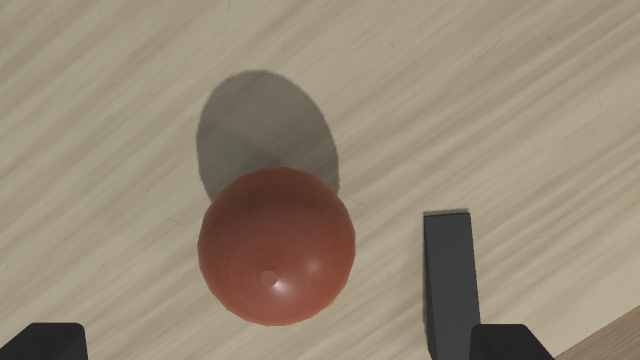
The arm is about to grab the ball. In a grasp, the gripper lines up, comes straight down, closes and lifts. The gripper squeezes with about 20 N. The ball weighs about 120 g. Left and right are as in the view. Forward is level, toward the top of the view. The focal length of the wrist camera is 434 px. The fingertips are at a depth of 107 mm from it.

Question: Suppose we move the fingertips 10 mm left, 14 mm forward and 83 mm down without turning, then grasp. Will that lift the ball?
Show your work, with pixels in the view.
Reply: Open fingertips: (162, 205) and (383, 206)
Their height above the table: 52 mm
Way in: clear.
The fingers overlap it by 18 mm from their tips.
They meet a corner or a slope.
That's too steep for friction to hold.
Answer: No

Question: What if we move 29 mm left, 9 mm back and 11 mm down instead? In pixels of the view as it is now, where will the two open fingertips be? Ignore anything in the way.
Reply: (8, 358) and (348, 359)

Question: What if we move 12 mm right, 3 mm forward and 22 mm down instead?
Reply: (168, 298) and (486, 299)

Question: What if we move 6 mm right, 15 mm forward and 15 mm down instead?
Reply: (131, 268) and (474, 269)
